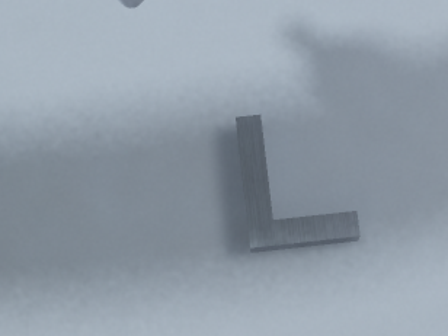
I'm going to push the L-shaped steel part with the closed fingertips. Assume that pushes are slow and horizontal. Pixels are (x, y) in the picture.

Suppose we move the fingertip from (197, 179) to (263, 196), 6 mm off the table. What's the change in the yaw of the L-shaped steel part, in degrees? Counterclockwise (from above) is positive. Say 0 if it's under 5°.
0
